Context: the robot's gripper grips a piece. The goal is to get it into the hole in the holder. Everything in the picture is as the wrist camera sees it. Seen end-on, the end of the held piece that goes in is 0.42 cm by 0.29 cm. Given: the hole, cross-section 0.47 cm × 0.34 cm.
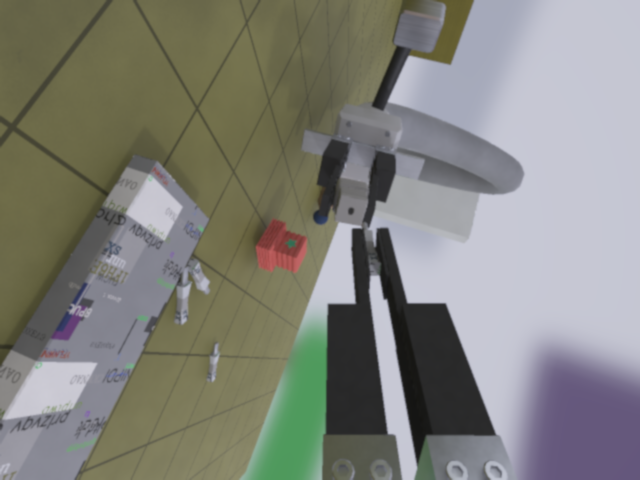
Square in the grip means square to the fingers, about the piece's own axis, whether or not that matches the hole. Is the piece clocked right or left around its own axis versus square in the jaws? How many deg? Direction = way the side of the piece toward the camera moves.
Can't tell exactly from this view: probably between 16 degrees left and 20 degrees right. A closer look or another angle would help.
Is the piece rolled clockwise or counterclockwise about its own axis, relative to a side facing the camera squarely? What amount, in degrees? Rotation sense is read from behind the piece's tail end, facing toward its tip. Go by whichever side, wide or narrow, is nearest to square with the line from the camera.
Unclear from this view: somewhere between 33 degrees clockwise and 3 degrees counterclockwise. I'd look again from closer, or from another side.
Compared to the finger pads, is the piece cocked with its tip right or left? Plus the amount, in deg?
Left, 3 degrees
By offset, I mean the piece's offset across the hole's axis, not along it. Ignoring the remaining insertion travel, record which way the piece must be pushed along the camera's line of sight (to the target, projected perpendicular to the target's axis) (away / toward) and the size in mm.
Toward, 2.0 mm
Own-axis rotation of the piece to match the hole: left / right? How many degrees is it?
Hard to tell from this view: somewhere between 11 degrees left and 24 degrees right. A closer look or another angle would help.
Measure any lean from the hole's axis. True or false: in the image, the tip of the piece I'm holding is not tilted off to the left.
False
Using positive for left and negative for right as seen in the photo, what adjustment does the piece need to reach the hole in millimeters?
+6.4 mm
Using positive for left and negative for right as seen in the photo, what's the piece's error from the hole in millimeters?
-6.4 mm
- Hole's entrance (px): [350, 211]
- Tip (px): [363, 224]
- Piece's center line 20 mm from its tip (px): [369, 246]
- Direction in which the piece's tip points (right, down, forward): [-0.03, -0.57, 0.82]
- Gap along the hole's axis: 13.3 mm
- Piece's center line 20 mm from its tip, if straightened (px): [366, 244]
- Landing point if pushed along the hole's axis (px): [362, 213]
